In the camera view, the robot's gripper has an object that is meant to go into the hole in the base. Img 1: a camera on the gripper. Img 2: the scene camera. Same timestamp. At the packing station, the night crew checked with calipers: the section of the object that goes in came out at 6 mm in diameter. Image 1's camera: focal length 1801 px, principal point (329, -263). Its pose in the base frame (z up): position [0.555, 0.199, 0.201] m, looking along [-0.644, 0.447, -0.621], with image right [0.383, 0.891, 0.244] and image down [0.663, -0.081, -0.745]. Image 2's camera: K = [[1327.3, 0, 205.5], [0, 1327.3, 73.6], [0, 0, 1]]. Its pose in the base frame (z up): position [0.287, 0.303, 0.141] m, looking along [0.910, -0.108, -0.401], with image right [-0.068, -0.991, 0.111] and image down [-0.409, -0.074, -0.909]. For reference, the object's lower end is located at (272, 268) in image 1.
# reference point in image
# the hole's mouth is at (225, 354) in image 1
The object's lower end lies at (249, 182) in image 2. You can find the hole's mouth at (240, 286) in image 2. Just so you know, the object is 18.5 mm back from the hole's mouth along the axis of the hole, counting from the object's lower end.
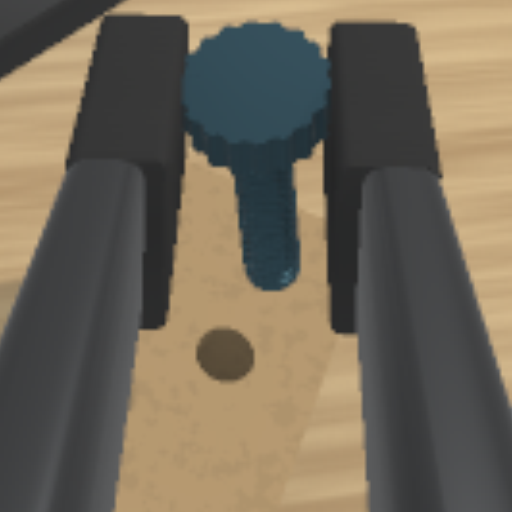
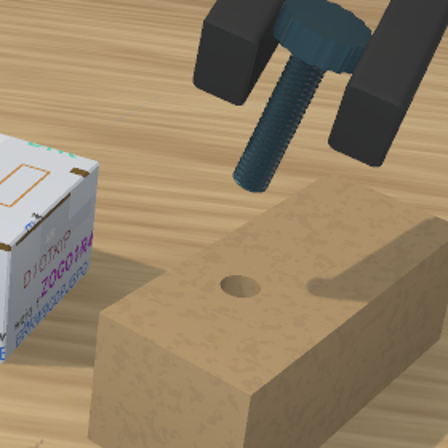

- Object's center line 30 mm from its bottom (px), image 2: (328, 22)
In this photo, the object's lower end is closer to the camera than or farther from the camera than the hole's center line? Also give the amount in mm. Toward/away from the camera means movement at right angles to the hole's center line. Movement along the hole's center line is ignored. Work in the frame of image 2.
Farther, 1 mm
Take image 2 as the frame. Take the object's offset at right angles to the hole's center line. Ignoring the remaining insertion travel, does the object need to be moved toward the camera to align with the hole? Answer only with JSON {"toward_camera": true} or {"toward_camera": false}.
{"toward_camera": true}
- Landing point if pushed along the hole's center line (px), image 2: (235, 281)
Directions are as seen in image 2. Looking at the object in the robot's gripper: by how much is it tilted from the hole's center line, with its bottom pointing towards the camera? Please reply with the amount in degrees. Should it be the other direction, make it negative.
-3
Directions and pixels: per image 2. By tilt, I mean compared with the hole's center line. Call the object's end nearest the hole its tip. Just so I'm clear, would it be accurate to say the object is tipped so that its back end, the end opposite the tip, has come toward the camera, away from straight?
Yes
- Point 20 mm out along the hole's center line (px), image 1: (265, 250)
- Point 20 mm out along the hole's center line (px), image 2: (256, 177)
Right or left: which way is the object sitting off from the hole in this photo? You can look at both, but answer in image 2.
left
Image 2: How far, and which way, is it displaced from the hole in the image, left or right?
1 mm left
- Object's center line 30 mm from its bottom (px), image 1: (255, 83)
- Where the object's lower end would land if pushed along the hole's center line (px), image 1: (235, 363)
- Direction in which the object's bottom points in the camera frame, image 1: [0.03, 0.76, 0.65]
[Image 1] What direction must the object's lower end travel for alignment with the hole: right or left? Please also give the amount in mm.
Left, 1 mm
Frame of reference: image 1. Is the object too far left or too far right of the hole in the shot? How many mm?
Right, 1 mm
